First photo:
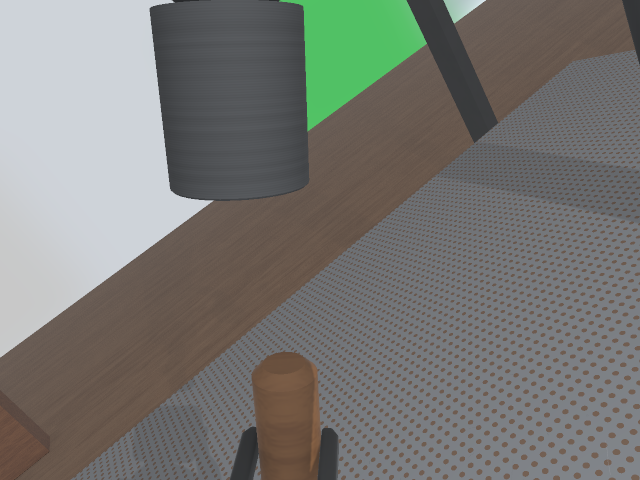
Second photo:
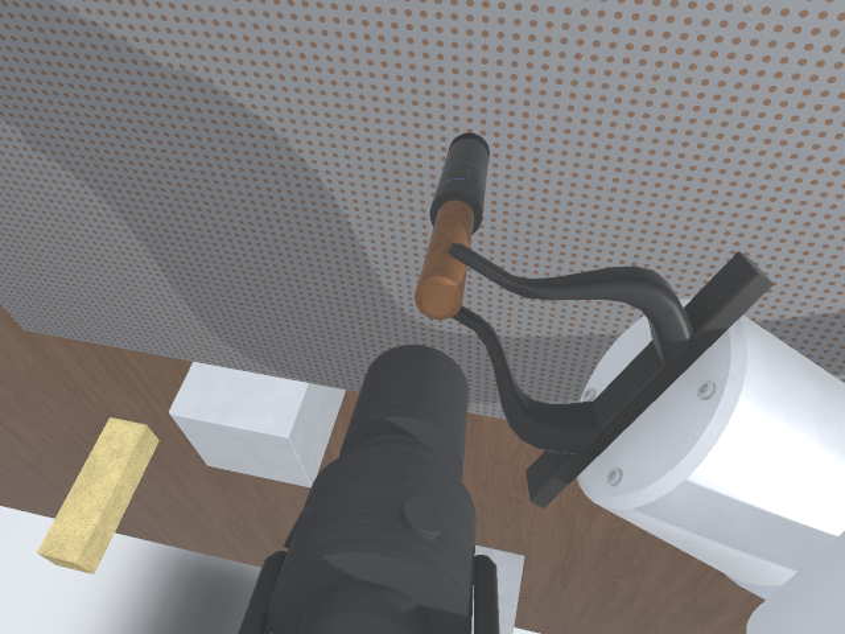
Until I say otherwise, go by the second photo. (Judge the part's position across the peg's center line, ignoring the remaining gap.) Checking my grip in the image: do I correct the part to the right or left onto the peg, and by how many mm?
Right, 0.6 mm
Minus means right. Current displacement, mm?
0.6 mm
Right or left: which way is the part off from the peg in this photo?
It's off to the left.
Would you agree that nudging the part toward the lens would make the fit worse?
No
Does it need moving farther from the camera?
No.
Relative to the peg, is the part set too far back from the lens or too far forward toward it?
Too far back from the lens, 4.4 mm.
